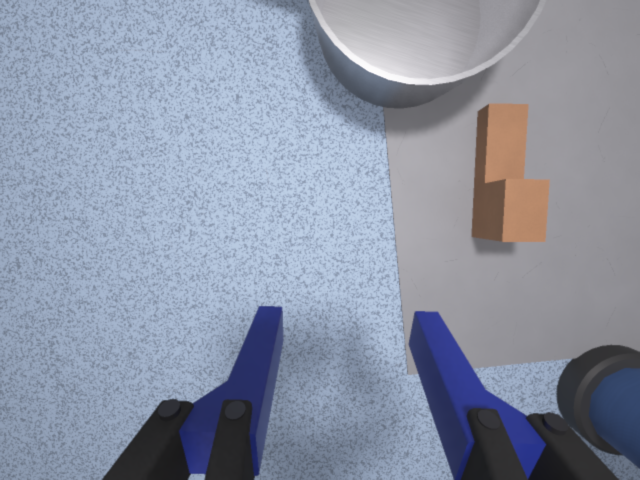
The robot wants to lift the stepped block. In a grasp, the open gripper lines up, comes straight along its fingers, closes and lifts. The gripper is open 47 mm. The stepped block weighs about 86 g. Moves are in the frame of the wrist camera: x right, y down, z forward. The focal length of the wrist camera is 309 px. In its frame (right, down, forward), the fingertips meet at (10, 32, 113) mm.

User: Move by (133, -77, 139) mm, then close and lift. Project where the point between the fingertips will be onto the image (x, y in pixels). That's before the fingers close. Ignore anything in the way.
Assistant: (494, 185)

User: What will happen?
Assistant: It's held firmly, and lifts cleanly.
